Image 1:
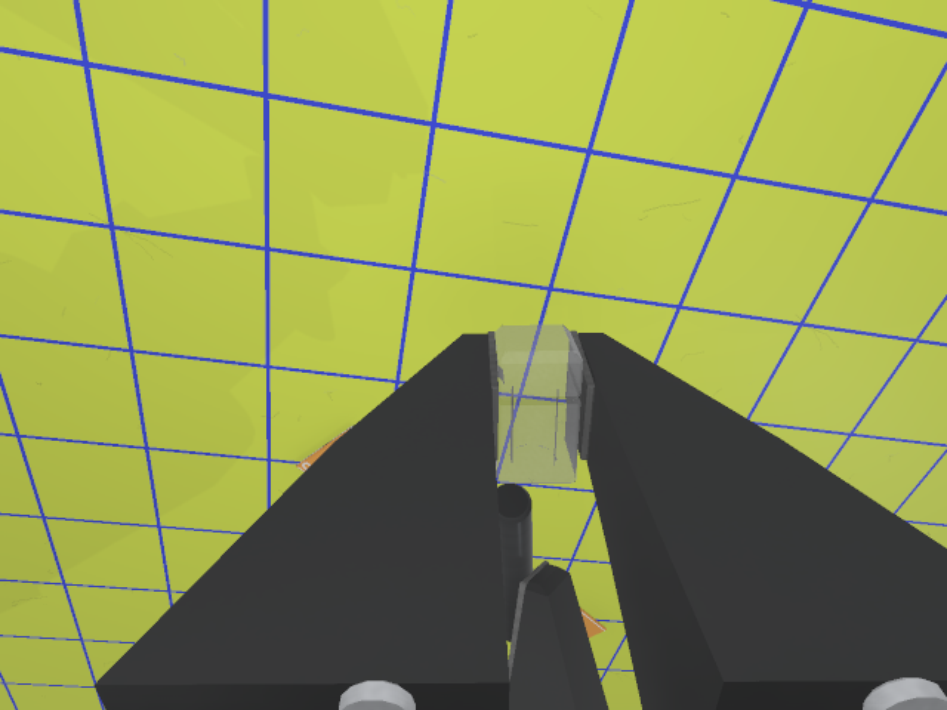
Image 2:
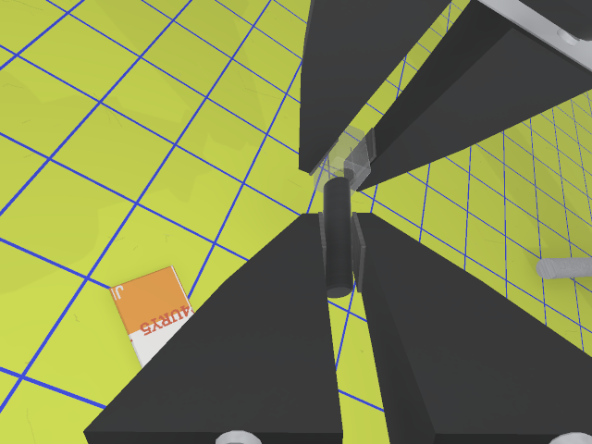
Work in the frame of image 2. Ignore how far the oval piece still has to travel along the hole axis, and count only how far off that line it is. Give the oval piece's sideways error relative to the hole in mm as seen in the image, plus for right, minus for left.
-1.9 mm
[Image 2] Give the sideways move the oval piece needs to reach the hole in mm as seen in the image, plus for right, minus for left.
+1.9 mm
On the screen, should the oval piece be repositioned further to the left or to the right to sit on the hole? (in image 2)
It should be repositioned further to the right.
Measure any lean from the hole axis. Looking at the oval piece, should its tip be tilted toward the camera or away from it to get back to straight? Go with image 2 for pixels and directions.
away
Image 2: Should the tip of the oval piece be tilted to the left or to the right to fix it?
The tip should be tilted to the left.
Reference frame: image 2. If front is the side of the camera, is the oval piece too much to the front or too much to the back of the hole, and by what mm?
Too much to the front, 4.5 mm.
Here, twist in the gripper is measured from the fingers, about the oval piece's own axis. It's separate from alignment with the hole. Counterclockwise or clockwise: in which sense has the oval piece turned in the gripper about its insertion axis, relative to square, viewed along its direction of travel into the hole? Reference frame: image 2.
Clockwise
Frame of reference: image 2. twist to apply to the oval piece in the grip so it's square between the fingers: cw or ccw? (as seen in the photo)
ccw
